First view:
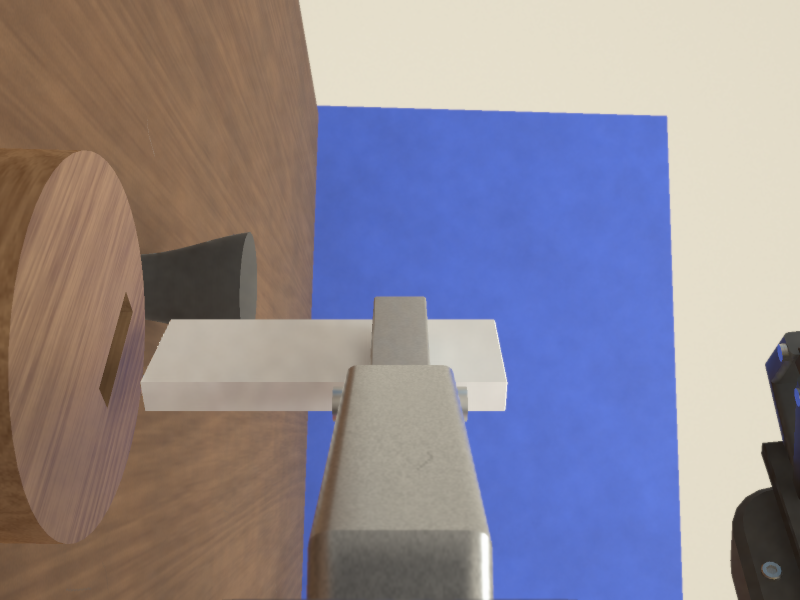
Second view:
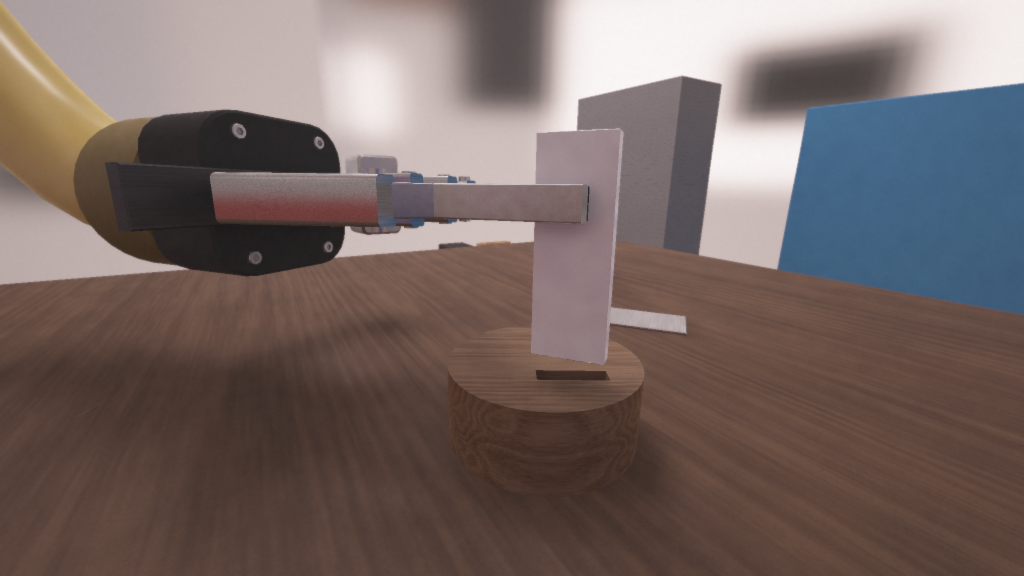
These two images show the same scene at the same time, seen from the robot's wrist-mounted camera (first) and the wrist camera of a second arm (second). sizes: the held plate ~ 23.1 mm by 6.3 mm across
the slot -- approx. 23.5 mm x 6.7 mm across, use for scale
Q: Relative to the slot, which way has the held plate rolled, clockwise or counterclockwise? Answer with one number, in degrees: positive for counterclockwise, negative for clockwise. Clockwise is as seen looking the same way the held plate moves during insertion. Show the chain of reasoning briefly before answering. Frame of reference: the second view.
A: Across its tip, its midline runs from (534, 350) to (605, 361)
Matched to the slot, that would run from (532, 355) to (605, 356)
So it's rolled about 22° clockwise
Final answer: -22

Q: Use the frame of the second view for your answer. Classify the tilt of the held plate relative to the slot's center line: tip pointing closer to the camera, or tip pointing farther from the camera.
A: closer

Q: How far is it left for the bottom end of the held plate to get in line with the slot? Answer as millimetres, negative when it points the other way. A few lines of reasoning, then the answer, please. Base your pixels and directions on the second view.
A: Tip at (568, 355), slot at (572, 375)
Gap along the axis ≈ 7.8 mm
Pushed straight in, it lands at (567, 378)
Its miss has a component of 4.5 px left
Scale that way ≈ 3.13 px/mm
Offset = 4.5 / 3.13 = 1.4 mm
Final answer: -1.4

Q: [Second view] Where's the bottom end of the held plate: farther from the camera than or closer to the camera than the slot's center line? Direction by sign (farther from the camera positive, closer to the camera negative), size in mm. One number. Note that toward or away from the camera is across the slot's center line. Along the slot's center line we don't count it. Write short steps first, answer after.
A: The second view: tip at (568, 355), slot at (572, 375)
The first view: tip at (157, 362), slot at (116, 347)
Let g be the gap along the axis, d the offset away from the second view's camera, and s the offset to the right in the second view
s ≈ -1.4 mm
In the second view it looks 5.9 mm out along the axis: 0.89 g + 0.45 d = 5.9
In the first view it looks 2.7 mm across the axis (down is positive): -0.72 d - 0.7 s = 2.7
Solving: g = 7.8 mm, d = -2.4 mm
Final answer: -2.4
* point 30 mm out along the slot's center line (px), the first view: (272, 351)
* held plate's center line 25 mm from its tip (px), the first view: (286, 362)
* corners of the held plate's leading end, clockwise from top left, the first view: (170, 319), (173, 345), (144, 410), (139, 382)
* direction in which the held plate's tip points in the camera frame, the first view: [-1.00, 0.00, 0.00]
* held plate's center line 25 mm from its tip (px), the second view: (572, 278)
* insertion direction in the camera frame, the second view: [-0.01, 0.96, 0.26]
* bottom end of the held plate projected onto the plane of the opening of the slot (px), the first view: (117, 361)

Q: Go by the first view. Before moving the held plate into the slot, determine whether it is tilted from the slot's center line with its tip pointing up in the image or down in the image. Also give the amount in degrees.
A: 1° down

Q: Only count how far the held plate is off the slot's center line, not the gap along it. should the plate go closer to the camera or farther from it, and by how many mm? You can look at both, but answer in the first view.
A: closer to the camera, 0.6 mm

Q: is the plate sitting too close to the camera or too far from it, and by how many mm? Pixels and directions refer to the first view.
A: too far from the camera, 0.6 mm
